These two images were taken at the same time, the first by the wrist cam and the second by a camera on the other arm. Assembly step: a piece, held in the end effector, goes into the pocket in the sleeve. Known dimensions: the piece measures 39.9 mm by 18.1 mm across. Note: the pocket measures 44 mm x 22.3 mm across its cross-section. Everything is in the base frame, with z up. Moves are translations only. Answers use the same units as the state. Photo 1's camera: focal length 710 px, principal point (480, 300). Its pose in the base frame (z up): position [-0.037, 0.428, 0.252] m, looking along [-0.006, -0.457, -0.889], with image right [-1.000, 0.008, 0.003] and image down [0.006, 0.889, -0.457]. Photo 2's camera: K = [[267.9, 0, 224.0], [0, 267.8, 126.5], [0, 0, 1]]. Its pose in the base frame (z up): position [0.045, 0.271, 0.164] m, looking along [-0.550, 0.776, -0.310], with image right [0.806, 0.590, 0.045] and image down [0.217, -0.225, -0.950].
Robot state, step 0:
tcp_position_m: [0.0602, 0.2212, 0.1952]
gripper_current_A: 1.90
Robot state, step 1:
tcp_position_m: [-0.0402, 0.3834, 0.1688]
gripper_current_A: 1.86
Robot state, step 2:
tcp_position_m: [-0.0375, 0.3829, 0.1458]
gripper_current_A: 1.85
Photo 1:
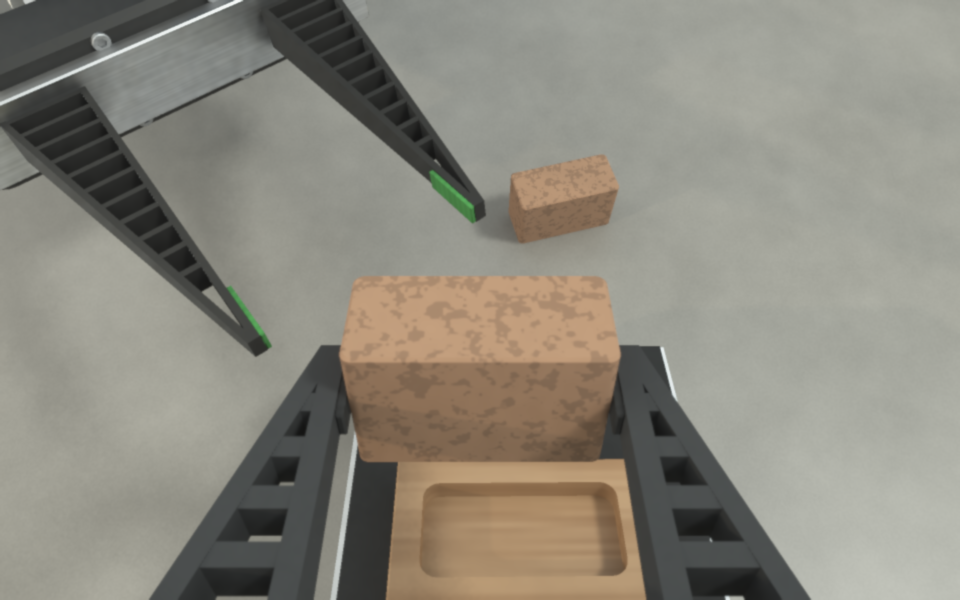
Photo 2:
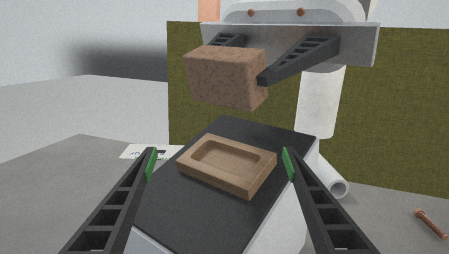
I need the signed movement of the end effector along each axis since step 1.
[0.0027, -0.0005, -0.0230]
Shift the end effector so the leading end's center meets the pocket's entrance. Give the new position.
[-0.0467, 0.3942, 0.1041]
